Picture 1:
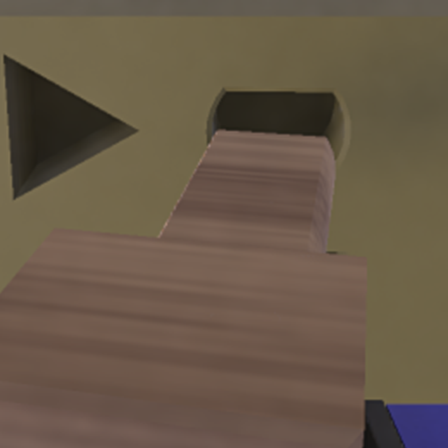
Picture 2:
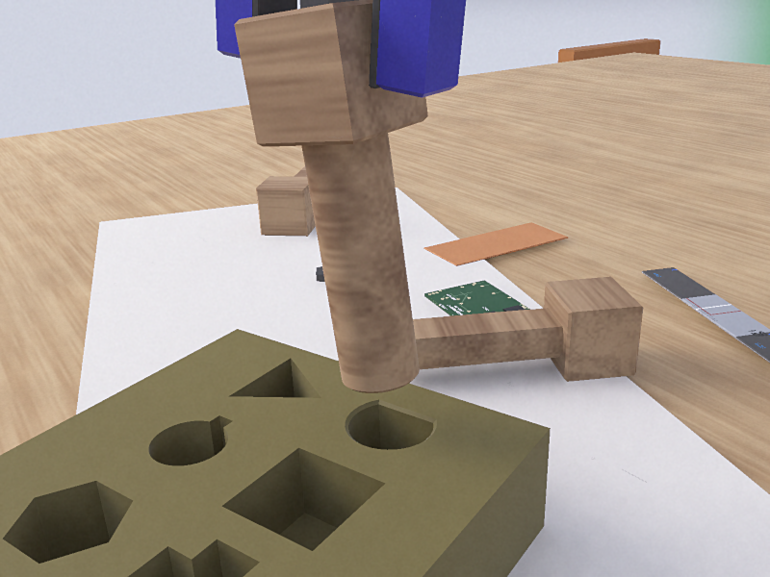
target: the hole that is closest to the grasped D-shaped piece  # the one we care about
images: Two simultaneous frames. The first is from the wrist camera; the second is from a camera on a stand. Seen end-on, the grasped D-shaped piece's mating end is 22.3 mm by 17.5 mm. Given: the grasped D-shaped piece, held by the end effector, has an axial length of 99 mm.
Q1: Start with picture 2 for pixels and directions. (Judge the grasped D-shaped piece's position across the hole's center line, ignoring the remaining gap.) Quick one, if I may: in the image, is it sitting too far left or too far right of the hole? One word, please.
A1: left

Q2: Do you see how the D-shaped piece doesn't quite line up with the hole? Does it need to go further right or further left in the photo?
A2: It needs to go further right.

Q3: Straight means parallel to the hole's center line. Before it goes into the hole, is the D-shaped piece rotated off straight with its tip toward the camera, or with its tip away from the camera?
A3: It's rotated with its tip toward the camera.

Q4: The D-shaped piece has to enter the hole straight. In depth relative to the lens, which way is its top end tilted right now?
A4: Away from the lens

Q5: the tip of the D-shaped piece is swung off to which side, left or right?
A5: right

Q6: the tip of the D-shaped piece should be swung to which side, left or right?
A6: left

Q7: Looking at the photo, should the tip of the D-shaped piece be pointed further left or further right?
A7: It should be pointed further left.
